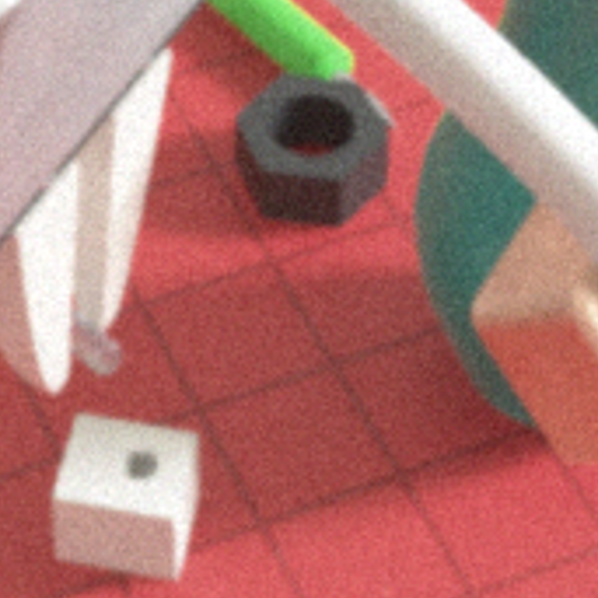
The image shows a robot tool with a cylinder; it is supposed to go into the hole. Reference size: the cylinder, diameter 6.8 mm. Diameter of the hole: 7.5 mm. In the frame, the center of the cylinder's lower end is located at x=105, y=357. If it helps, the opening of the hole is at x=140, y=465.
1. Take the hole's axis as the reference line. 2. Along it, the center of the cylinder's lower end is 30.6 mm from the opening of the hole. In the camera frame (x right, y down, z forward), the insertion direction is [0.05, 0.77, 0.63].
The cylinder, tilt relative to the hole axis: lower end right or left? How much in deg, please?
17° right
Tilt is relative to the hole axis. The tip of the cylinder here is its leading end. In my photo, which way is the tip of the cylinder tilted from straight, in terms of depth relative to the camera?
Away from the camera
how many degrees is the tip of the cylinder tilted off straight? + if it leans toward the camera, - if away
-24°
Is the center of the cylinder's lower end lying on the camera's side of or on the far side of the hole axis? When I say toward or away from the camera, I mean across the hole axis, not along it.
far side
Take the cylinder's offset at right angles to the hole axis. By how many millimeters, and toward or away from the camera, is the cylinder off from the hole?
3.3 mm away from the camera.
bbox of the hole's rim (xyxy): [122, 450, 158, 479]
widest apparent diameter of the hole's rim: 36 px
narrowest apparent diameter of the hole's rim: 29 px
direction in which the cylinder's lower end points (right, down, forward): [0.33, 0.41, 0.85]
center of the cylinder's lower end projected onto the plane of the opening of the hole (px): x=110, y=453
